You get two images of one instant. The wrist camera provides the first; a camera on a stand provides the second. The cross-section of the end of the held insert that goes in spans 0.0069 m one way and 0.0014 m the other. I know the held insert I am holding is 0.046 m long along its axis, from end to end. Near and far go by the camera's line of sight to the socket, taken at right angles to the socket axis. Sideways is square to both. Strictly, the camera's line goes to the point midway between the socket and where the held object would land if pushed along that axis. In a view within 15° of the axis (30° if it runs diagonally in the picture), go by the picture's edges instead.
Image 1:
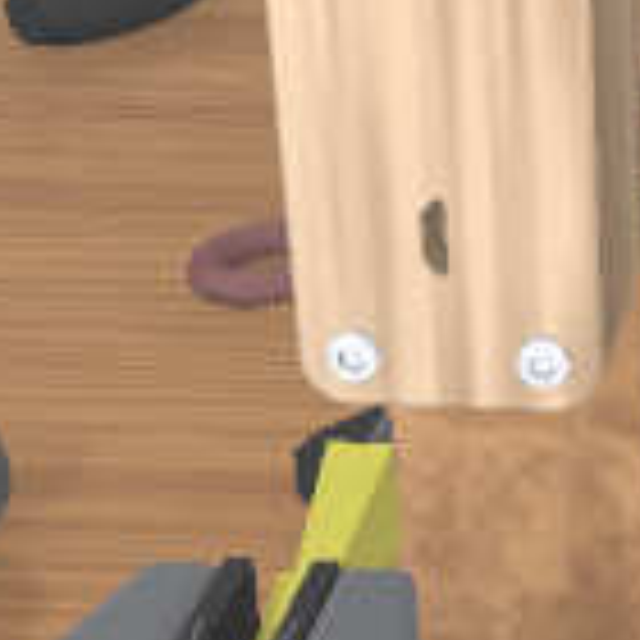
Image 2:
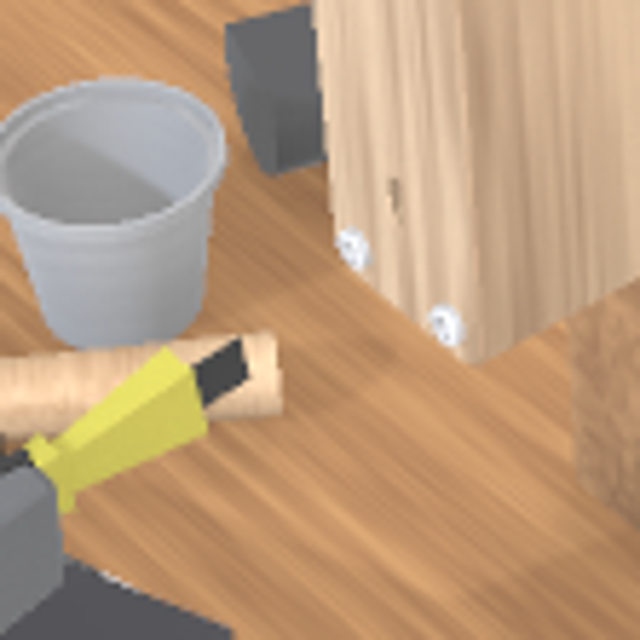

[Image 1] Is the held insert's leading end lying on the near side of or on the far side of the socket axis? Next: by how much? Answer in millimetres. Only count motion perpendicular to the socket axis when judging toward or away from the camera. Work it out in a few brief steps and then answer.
Image 1: leading end at (387, 444), socket at (433, 239)
Image 2: leading end at (242, 354), socket at (394, 201)
Let g be the gap along the axis, d the offset away from image 1's camera, and s the offset to the right in image 1
s ≈ 4.9 mm
In image 1 it looks 17.6 mm out along the axis: 0.4 g + 0.92 d - 0.02 s = 17.6
In image 2 it looks 23.7 mm out along the axis: 0.9 g + 0.42 d - 0.13 s = 23.7
Solving: g = 22.7 mm, d = 9.4 mm
Answer: far side, 9.4 mm

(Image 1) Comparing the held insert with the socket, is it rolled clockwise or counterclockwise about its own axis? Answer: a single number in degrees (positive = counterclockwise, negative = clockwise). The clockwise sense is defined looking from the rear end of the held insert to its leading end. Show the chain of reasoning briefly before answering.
Across its leading end, its midline runs from (379, 444) to (395, 445)
Matched to the socket, that would run from (379, 444) to (395, 445)
So it's rolled about 0°
Answer: 0

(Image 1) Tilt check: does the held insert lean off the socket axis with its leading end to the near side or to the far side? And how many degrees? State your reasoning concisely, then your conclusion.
If it were straight, the held insert would be seen about 28° from end-on
It's seen about 35° from end-on
Its rear end leans 35 - 28 = 7° to the far side, so its leading end points to the near side
Answer: near side, 7 degrees
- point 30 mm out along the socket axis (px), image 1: (362, 365)
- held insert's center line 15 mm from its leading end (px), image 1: (346, 540)
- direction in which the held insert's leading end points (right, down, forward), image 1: [0.05, -0.57, 0.82]
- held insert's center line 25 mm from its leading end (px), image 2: (64, 466)
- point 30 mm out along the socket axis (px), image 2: (184, 311)
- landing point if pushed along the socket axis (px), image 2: (399, 271)
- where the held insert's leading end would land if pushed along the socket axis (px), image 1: (438, 344)

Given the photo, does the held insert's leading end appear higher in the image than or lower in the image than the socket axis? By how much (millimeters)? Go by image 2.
lower, 7.4 mm
